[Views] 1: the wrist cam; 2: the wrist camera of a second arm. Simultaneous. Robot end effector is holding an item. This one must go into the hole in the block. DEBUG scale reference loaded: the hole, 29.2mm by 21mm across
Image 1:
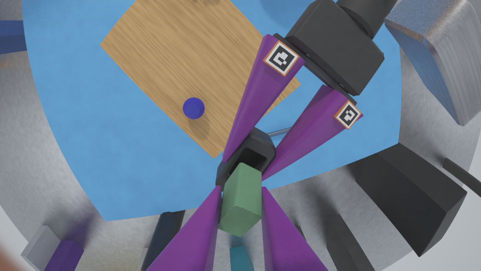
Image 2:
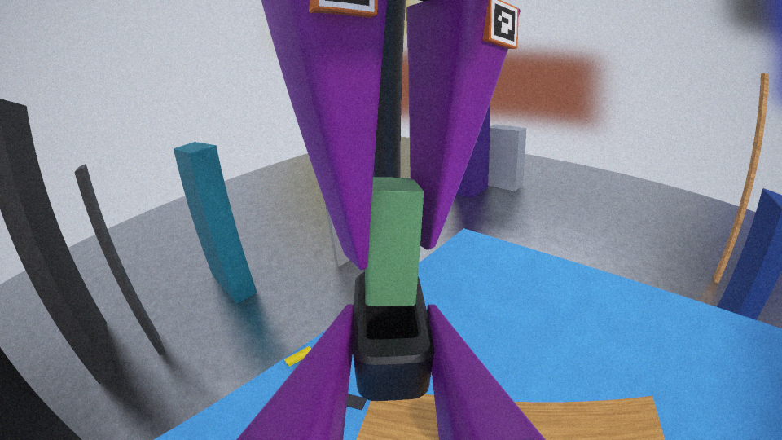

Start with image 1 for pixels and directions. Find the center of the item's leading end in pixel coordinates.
[242, 178]
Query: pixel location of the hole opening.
[247, 167]
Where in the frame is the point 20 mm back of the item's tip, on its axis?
[241, 195]
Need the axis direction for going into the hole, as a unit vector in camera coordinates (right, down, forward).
[-0.03, -0.35, 0.94]
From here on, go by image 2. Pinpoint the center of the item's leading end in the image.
[388, 288]
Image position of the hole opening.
[390, 312]
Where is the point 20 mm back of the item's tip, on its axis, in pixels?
[390, 246]
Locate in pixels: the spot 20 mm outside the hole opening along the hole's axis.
[390, 274]
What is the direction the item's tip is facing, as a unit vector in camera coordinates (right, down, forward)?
[-0.03, 0.95, 0.30]
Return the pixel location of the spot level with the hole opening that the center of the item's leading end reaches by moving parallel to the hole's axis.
[388, 299]
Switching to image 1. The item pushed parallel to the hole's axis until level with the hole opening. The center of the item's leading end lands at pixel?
[242, 175]
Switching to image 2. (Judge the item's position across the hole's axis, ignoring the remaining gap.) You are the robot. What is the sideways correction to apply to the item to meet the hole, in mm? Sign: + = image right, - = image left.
+0.8 mm
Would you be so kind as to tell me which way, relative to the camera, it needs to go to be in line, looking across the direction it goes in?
Toward the camera
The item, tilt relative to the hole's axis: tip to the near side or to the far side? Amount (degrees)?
8 degrees to the near side
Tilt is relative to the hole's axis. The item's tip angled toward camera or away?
toward
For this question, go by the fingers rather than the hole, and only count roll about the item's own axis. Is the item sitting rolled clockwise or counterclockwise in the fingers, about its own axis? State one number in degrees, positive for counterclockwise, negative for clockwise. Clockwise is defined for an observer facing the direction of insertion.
-29
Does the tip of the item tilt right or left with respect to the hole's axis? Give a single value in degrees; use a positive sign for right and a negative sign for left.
-2
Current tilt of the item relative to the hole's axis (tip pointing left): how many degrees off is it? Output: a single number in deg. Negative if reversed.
2
